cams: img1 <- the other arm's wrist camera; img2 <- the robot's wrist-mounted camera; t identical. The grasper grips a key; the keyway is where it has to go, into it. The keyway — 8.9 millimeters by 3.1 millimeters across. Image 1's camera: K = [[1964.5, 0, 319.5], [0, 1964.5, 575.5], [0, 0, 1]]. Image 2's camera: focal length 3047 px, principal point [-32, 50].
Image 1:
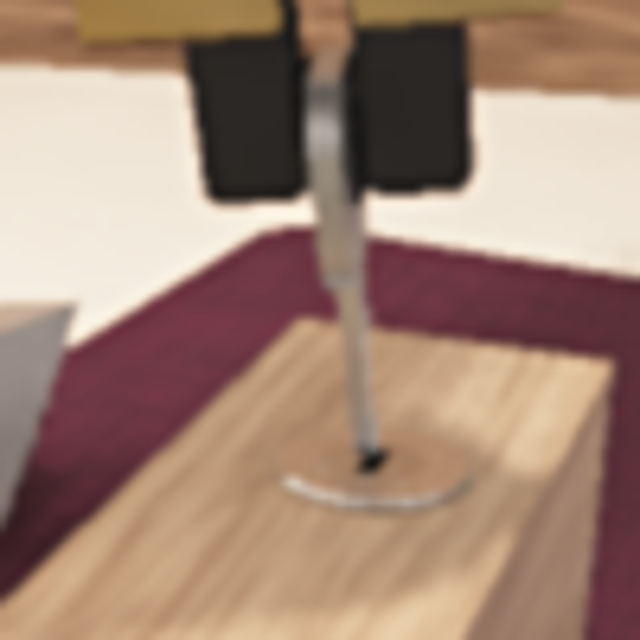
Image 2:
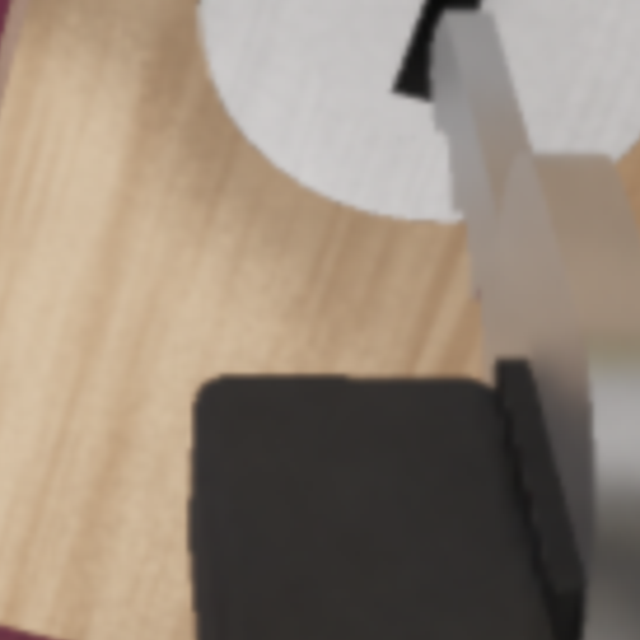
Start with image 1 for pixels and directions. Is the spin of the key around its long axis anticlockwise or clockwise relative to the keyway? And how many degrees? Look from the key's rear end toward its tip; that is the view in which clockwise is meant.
11.8 deg anticlockwise
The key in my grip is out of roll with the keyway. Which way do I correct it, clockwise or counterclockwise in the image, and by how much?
Clockwise, by 11.8°.
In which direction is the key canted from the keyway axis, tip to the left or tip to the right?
Right
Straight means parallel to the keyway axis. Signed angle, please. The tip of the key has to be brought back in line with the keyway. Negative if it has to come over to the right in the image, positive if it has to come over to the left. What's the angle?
7.6°
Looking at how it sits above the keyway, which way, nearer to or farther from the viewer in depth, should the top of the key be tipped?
Away from the viewer
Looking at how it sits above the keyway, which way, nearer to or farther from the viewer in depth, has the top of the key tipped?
Toward the viewer
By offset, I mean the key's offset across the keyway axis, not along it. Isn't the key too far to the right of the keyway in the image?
No
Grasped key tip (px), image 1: [366, 450]
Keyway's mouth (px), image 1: [373, 461]
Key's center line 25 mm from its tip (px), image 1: [349, 275]
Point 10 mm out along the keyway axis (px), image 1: [377, 390]
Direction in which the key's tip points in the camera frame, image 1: [0.10, 0.84, 0.53]
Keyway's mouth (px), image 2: [439, 37]
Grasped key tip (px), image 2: [455, 53]
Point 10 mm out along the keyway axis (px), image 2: [436, 147]
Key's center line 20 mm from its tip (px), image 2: [507, 251]
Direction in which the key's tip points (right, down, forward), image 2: [0.01, -0.49, 0.87]
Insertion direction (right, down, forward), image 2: [0.14, -0.58, 0.80]
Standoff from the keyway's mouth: 1 mm
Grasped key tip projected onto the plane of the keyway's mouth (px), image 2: [455, 37]
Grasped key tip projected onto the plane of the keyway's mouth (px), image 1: [366, 461]
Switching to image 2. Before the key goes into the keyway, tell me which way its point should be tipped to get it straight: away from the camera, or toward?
Toward
